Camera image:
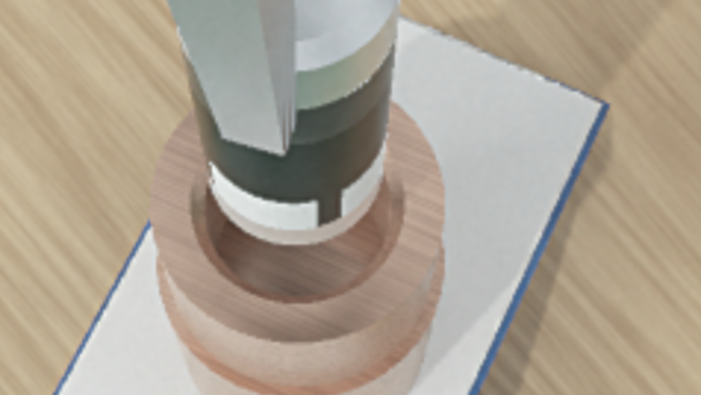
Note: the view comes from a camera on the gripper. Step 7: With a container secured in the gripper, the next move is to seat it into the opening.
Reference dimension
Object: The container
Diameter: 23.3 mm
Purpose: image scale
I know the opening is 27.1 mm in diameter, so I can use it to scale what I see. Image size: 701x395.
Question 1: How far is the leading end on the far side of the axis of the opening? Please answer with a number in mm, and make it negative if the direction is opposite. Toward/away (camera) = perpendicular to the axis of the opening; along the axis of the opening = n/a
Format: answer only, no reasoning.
0.0
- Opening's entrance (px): (297, 201)
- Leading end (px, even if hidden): (295, 169)
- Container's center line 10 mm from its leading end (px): (294, 135)
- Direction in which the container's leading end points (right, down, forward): [-0.01, 0.24, 0.97]
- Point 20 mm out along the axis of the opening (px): (294, 137)
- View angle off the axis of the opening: 24°
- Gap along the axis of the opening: 10.6 mm
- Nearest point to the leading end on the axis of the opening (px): (295, 169)
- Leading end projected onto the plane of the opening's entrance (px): (297, 201)
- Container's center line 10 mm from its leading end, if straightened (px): (294, 135)
